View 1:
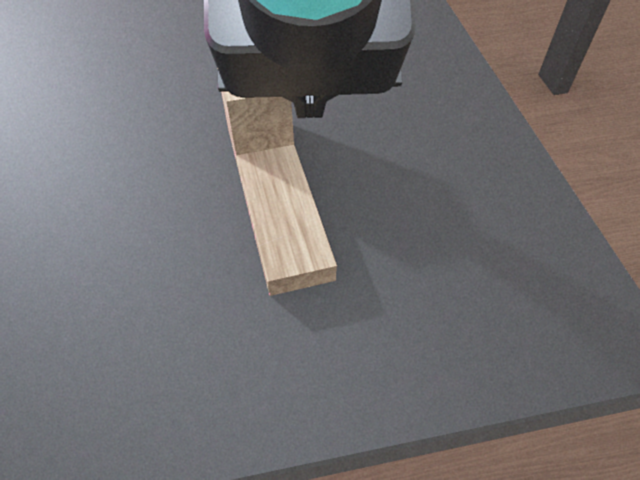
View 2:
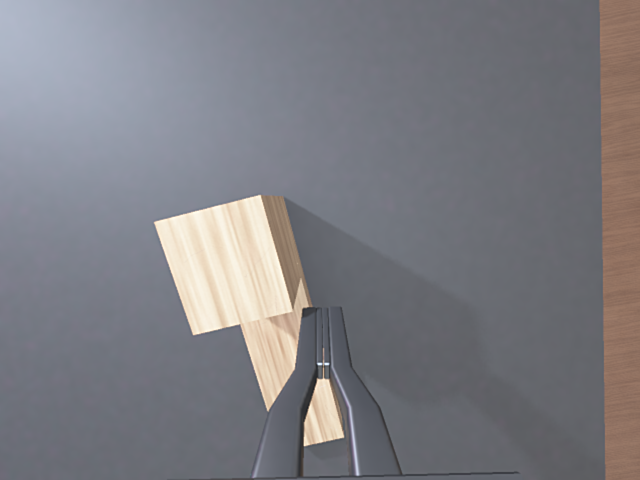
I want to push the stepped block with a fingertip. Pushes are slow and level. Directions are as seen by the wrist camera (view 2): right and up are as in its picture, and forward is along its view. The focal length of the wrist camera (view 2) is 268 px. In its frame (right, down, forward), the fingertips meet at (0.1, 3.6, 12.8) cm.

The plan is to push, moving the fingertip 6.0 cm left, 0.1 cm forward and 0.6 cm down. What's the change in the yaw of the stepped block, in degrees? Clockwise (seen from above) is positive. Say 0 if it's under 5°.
0

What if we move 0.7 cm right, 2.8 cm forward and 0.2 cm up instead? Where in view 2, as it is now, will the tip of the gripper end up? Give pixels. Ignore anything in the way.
(334, 298)

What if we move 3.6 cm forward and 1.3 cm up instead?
(321, 278)
